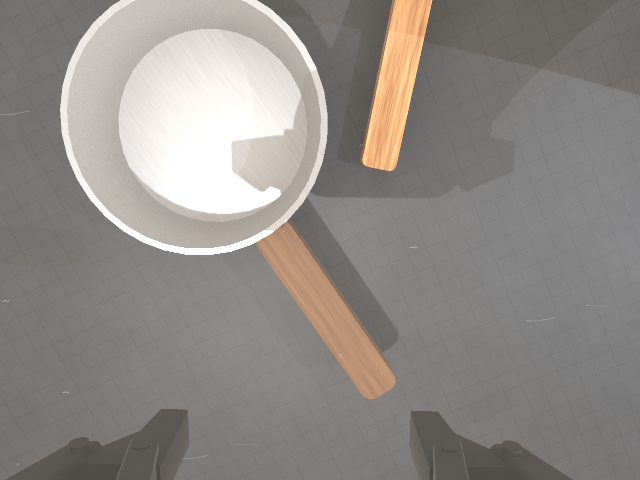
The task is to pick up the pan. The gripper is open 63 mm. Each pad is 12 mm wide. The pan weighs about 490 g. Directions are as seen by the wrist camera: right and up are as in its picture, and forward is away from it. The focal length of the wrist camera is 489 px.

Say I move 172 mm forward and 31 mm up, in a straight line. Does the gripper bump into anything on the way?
No

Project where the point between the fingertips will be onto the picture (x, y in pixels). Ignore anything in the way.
(310, 275)

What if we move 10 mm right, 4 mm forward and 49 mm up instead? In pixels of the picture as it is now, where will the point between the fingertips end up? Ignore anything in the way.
(332, 256)

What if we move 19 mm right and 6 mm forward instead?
(362, 421)
